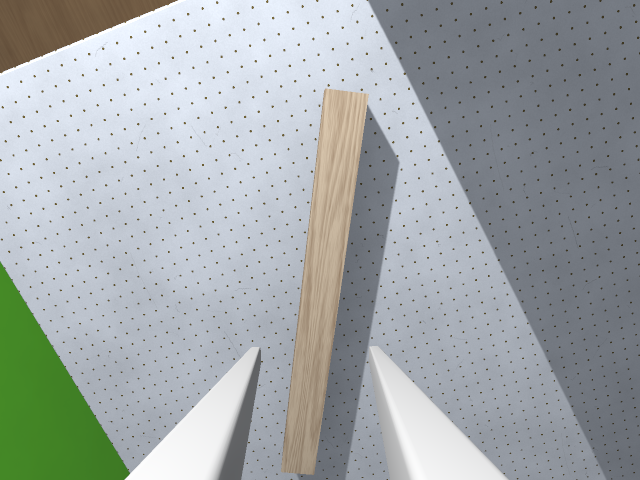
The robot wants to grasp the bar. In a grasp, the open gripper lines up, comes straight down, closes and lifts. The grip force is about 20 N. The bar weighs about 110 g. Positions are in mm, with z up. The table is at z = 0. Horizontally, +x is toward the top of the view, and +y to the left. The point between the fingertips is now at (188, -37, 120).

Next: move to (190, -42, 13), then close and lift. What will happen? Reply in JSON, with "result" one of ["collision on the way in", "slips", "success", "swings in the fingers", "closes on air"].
{"result": "success"}
